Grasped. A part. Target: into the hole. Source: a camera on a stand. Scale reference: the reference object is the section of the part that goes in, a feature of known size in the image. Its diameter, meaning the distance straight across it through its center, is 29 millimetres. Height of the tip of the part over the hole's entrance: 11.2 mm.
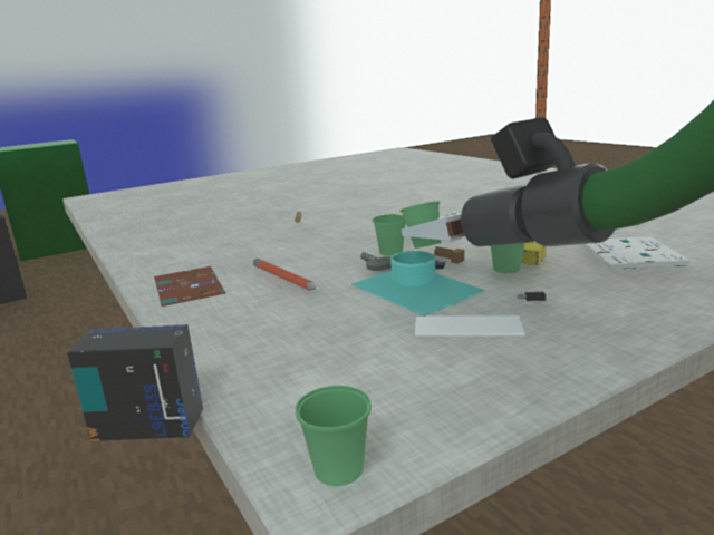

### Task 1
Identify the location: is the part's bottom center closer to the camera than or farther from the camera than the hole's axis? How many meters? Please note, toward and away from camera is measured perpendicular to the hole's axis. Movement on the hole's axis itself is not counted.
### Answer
Can't tell exactly from this view: probably between 0.0030 m closer and 0.0130 m farther. A closer look or another angle would help.

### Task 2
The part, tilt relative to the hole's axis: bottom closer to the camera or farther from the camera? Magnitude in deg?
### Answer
Closer, 18 deg

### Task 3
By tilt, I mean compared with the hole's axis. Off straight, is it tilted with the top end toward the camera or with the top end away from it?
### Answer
Top away

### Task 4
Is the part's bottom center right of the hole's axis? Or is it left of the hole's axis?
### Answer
Right

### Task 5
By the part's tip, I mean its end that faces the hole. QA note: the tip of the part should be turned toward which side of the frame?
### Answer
Left
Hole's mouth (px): (412, 257)
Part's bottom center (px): (428, 246)
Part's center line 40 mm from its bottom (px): (420, 209)
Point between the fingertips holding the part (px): (417, 227)
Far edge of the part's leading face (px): (428, 246)
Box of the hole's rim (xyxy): [392, 251, 432, 263]
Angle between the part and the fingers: 95 deg
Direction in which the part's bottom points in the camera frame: [0.21, 0.98, 0.00]
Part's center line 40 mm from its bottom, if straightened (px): (427, 209)
